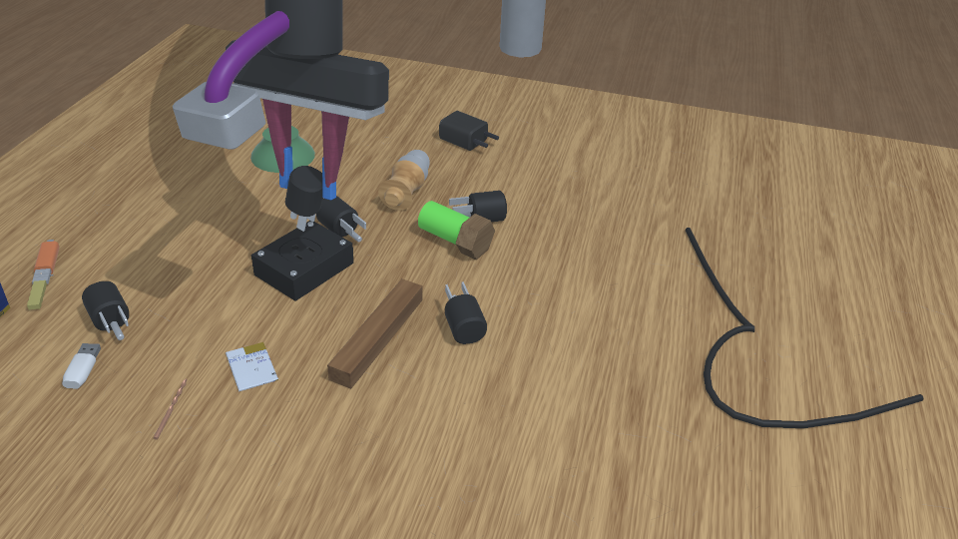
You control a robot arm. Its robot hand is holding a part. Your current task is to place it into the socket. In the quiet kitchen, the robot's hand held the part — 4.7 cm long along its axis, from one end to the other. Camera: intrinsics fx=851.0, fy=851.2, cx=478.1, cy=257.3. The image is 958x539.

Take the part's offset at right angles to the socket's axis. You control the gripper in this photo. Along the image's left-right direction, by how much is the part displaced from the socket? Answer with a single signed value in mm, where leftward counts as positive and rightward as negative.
-2 mm

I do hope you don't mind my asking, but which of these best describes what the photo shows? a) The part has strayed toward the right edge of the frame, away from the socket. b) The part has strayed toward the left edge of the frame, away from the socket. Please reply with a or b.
a

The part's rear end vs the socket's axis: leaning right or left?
Right

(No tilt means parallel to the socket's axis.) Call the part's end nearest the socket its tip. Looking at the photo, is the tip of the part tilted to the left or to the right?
To the left.

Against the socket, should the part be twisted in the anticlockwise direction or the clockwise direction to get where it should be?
clockwise

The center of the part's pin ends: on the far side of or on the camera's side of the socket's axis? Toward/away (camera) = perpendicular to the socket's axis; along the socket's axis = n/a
Camera's side

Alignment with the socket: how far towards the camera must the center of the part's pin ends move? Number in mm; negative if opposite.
-5

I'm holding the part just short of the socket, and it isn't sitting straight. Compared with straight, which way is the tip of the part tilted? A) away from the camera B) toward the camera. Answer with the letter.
A

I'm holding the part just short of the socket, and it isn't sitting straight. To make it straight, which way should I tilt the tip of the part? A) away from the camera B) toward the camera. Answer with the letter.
B

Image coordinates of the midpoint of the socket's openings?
[300, 250]

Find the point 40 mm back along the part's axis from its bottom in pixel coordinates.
[307, 183]

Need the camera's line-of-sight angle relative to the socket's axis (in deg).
53°

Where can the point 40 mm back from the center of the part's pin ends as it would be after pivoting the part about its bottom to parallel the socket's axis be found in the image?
[295, 176]

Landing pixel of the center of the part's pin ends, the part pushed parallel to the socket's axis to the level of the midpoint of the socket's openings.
[303, 254]

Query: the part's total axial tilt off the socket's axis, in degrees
17°
